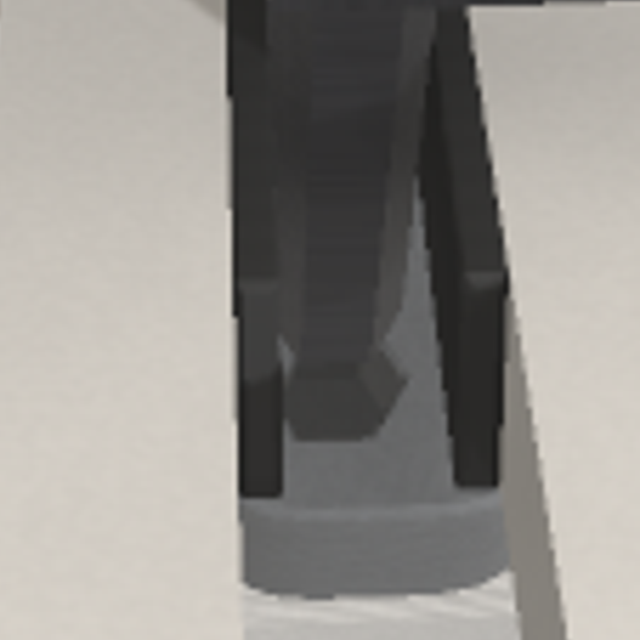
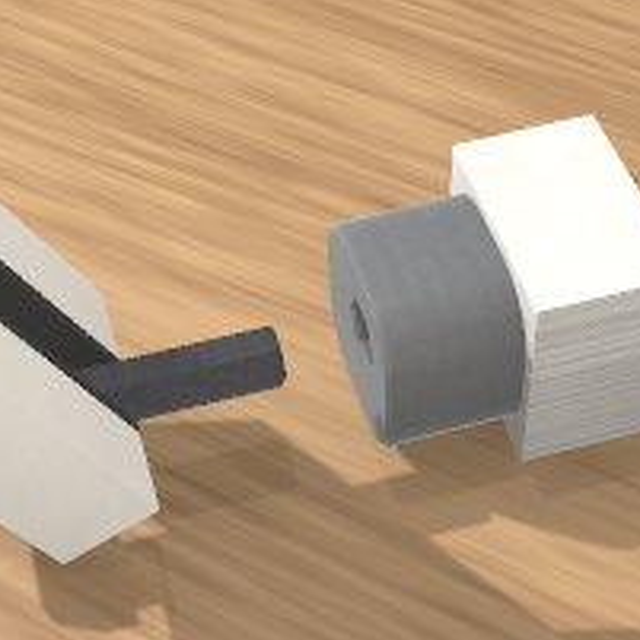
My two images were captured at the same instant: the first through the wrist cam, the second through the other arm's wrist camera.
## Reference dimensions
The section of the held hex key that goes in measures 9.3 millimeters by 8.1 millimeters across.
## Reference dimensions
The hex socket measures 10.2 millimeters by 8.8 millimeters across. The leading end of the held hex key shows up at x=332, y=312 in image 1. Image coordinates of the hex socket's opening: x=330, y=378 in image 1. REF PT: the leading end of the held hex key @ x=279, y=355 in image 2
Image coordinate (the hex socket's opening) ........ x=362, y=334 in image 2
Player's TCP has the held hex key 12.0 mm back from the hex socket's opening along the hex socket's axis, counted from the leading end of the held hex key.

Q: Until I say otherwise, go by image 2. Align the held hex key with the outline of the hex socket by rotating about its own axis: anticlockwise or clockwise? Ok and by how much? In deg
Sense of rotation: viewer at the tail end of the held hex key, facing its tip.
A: 0°
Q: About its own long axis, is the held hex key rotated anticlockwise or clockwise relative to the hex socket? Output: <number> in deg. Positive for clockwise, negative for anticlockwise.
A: 0
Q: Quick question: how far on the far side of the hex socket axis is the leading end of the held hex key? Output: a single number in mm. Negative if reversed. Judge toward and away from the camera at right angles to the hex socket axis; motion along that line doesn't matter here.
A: 0
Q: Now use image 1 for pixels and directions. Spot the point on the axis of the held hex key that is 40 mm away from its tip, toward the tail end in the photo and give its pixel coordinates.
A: x=350, y=35
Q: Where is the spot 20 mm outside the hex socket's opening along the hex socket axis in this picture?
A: x=337, y=267
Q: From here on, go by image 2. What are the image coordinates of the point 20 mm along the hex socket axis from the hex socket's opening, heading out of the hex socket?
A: x=223, y=367
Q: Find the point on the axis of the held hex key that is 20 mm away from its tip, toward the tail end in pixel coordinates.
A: x=138, y=388
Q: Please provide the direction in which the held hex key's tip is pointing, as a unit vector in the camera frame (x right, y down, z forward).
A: [0.97, -0.22, 0.11]
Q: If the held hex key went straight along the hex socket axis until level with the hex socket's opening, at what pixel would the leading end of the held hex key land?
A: x=362, y=335
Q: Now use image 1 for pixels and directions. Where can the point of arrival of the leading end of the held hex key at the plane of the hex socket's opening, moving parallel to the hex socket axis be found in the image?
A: x=329, y=376
